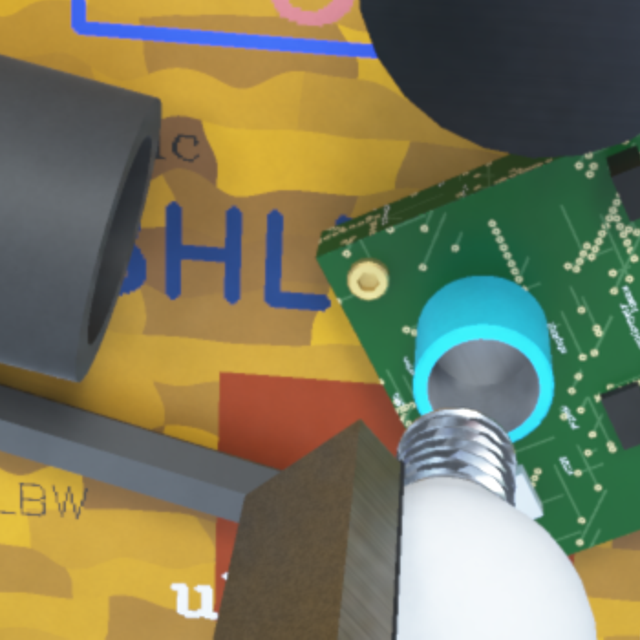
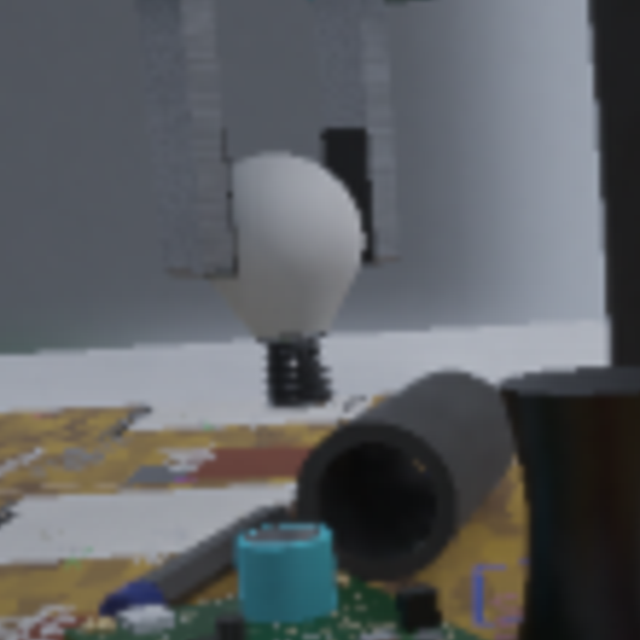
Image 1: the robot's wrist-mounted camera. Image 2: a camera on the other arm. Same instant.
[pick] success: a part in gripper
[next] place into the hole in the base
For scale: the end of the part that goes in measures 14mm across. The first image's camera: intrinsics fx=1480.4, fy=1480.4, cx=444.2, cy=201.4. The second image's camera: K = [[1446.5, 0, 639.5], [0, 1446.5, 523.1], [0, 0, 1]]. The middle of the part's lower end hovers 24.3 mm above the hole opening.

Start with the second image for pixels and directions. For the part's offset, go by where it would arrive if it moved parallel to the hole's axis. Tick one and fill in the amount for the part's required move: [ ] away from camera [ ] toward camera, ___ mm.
Toward camera, 3 mm
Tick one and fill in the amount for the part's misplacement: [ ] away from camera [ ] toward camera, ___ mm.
Away from camera, 3 mm
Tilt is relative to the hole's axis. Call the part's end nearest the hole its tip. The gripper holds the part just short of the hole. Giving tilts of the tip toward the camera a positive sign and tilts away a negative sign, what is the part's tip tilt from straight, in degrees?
+4°
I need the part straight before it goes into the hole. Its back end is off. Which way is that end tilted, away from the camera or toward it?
Away from the camera.
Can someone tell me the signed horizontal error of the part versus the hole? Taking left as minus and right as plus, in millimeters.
+5 mm
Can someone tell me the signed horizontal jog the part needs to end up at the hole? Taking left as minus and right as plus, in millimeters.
-5 mm
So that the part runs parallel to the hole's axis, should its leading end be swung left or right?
Left
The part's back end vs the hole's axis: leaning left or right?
Left
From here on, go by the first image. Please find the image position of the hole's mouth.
[483, 389]
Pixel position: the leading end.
[456, 456]
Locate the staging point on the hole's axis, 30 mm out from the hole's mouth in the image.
[485, 524]
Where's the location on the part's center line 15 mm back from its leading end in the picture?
[446, 538]
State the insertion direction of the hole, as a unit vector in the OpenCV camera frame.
[0.02, -0.38, 0.92]
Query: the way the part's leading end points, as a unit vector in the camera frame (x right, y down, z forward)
[0.08, -0.42, 0.91]
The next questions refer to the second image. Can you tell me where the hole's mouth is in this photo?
[283, 534]
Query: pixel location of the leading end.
[300, 406]
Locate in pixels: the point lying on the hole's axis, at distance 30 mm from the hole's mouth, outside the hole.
[269, 380]
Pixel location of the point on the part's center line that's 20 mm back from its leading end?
[287, 301]
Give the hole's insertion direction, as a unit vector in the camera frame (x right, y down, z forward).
[0.03, 0.97, 0.24]
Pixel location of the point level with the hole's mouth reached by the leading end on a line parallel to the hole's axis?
[310, 529]
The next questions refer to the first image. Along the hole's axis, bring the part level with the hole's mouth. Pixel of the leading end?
[458, 353]
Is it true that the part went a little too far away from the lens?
No
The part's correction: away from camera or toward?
Away from the camera.
